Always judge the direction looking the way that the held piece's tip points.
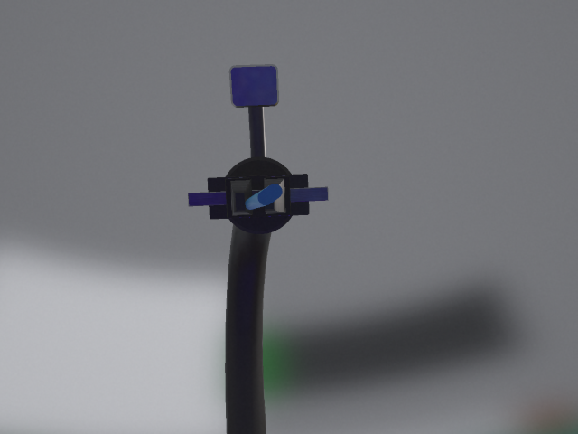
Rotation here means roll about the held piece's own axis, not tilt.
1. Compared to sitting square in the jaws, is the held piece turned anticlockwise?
No
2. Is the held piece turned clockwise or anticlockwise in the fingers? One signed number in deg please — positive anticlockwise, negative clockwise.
-31
